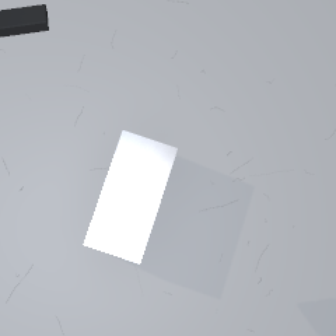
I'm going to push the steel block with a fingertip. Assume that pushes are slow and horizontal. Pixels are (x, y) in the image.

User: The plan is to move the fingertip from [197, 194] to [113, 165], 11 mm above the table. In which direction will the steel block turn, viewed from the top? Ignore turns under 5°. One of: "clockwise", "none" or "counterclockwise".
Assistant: counterclockwise
